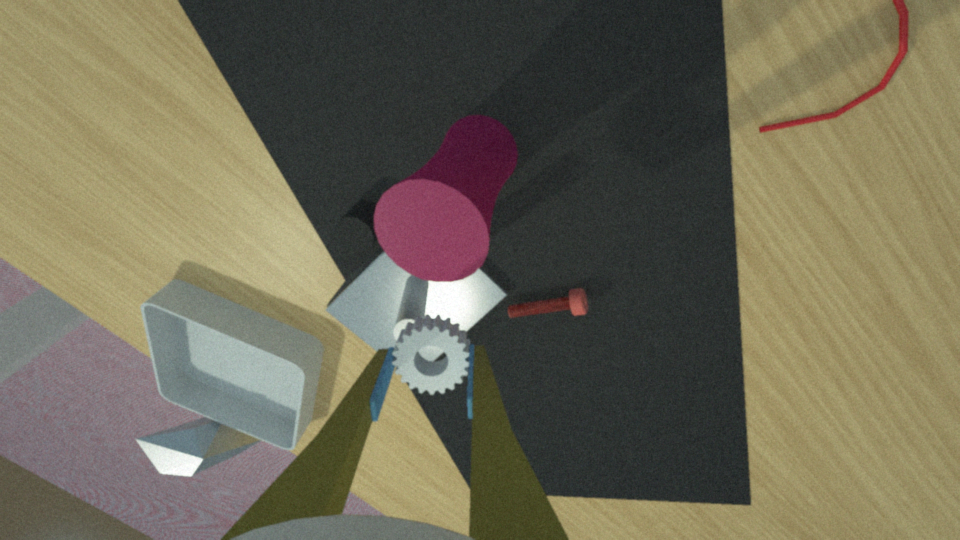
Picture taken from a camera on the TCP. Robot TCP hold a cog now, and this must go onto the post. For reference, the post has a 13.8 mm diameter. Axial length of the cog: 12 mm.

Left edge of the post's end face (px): (393, 330)
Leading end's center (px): (433, 347)
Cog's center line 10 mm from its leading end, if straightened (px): (432, 359)
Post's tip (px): (408, 332)
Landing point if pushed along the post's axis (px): (434, 332)
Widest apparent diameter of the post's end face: 30 px
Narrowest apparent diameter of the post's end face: 26 px
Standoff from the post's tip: 14.1 mm
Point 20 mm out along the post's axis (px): (404, 354)
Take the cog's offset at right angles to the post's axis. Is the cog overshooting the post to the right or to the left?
right
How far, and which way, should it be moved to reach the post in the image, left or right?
12.2 mm left
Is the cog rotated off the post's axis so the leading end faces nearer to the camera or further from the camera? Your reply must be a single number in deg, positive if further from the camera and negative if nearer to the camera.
0
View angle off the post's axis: 28 degrees
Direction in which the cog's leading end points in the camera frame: [0.00, -0.34, 0.94]
